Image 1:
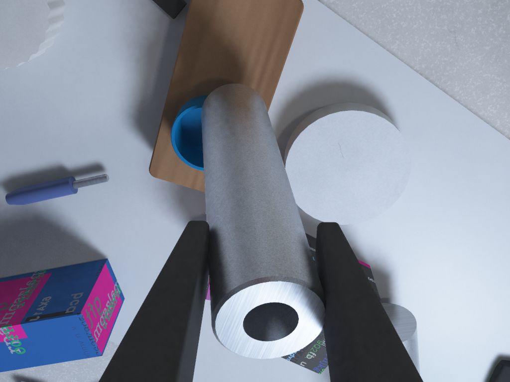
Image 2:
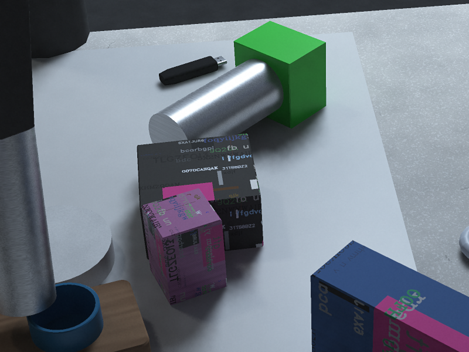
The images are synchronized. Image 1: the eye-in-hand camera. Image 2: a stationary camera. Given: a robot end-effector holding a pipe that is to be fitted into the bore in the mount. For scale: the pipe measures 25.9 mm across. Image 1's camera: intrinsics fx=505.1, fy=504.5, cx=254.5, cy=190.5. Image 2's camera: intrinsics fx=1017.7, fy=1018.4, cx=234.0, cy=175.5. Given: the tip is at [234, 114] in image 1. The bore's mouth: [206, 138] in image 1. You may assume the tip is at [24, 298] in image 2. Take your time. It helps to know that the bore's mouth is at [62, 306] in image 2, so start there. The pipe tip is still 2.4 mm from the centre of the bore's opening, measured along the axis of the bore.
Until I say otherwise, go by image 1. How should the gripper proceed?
Tilt the pipe's back end 9° left and 5° toward the camera, pivoting on its tip. Shift the pipe 8.4 mm left and 13.7 mm away from the camera. Then guide it straight in.
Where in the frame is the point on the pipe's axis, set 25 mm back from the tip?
[239, 144]
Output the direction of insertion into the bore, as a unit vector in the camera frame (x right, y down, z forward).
[0.02, -0.45, 0.89]
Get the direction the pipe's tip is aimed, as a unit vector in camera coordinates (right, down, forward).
[-0.11, -0.55, 0.83]
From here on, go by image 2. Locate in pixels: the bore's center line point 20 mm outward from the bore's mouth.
[54, 269]
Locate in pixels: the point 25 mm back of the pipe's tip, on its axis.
[16, 245]
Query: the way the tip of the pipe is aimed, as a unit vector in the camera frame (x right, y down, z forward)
[0.03, 0.90, 0.44]
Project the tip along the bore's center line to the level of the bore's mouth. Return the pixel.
[25, 303]
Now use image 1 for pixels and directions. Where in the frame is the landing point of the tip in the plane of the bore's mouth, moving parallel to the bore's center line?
[234, 112]
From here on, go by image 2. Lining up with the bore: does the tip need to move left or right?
right
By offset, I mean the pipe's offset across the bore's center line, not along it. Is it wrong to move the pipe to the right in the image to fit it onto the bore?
No
